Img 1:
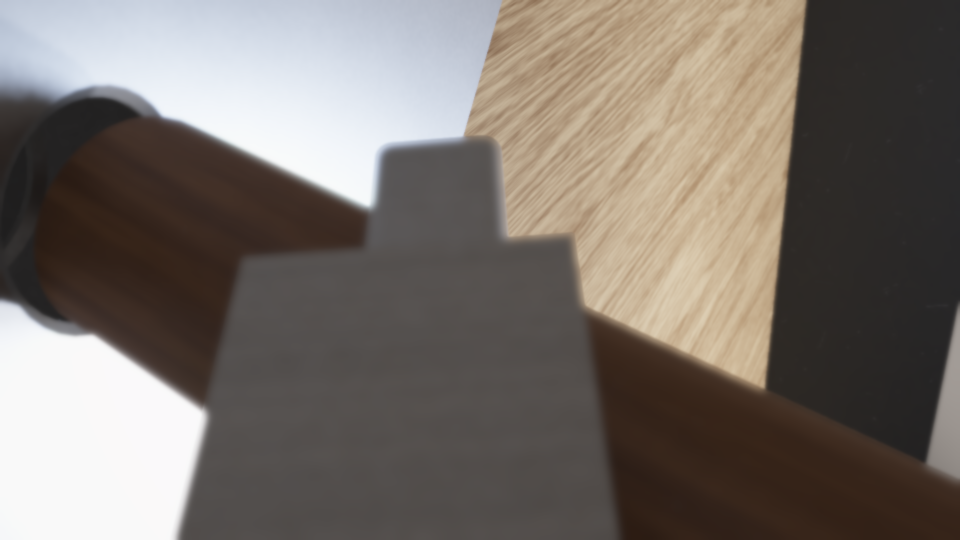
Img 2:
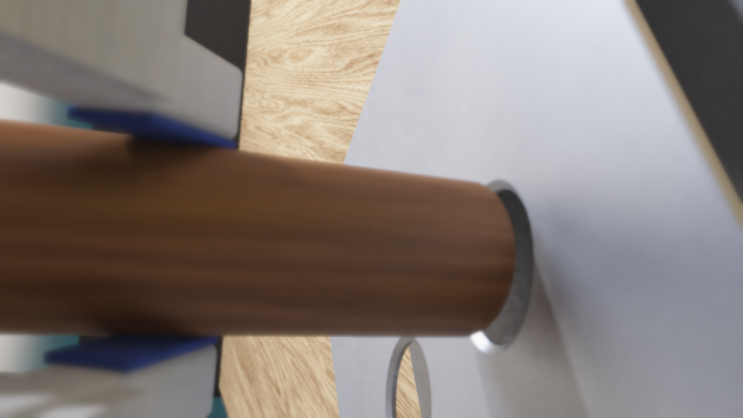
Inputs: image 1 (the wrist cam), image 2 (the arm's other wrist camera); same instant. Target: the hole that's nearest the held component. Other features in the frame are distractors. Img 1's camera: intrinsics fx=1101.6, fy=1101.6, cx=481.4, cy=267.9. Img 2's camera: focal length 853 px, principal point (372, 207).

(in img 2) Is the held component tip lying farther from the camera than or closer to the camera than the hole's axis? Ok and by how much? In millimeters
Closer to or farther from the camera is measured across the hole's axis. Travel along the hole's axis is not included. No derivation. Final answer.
0 mm
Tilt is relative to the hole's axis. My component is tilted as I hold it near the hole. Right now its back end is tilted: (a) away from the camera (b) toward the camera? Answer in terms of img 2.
b
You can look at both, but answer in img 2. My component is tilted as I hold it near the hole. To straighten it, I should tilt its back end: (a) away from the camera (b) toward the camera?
a
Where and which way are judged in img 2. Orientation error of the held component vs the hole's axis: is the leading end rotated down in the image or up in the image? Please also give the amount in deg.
1 deg down
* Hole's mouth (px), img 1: (100, 212)
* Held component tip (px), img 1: (142, 226)
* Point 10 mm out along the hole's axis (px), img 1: (170, 227)
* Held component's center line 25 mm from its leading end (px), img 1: (289, 311)
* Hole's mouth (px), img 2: (492, 266)
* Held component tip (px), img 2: (462, 258)
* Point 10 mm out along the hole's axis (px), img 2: (436, 263)
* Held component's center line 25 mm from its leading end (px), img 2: (329, 249)
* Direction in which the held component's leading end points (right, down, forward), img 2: [0.84, 0.09, 0.54]
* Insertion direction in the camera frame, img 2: [0.96, 0.06, 0.29]
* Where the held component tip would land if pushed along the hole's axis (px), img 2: (492, 260)
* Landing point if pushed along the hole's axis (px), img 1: (104, 218)
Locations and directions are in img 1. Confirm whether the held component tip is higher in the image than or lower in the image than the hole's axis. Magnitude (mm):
1 mm lower
